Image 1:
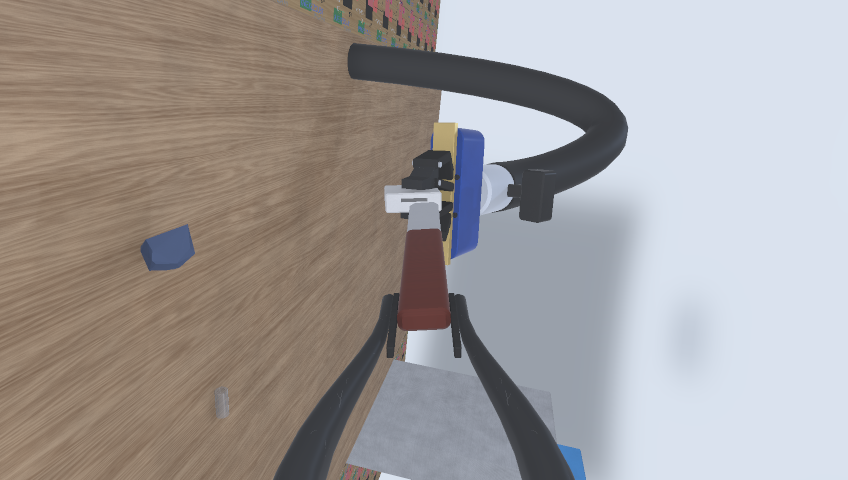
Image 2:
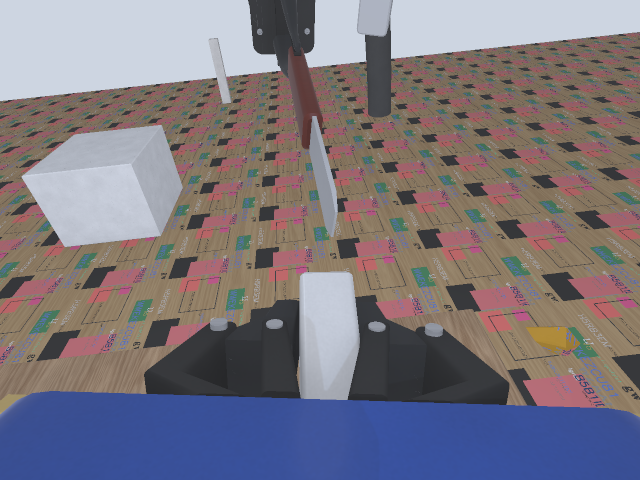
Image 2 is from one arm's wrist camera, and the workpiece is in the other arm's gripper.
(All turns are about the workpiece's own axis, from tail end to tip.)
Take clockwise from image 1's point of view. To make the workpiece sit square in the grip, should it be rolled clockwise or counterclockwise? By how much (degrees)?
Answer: 3 degrees clockwise
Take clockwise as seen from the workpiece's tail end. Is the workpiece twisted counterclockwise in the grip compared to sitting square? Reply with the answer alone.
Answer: yes
